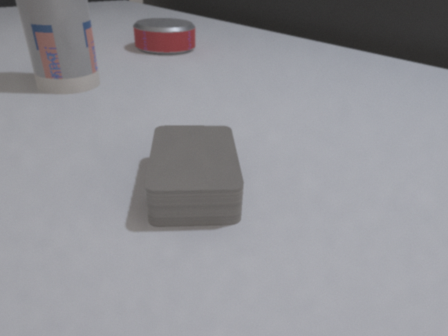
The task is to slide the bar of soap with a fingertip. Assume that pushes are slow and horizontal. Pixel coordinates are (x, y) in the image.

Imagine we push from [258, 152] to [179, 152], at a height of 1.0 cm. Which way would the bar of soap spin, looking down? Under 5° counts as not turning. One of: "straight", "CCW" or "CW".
CCW
